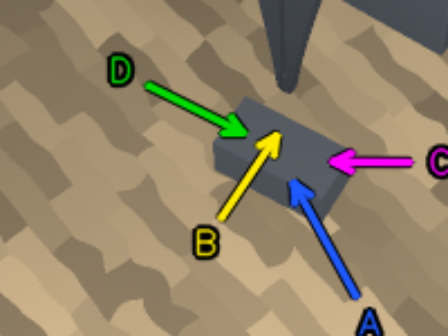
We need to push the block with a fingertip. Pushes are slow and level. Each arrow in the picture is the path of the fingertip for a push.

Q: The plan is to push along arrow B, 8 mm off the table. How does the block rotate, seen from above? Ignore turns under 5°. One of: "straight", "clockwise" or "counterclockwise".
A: clockwise
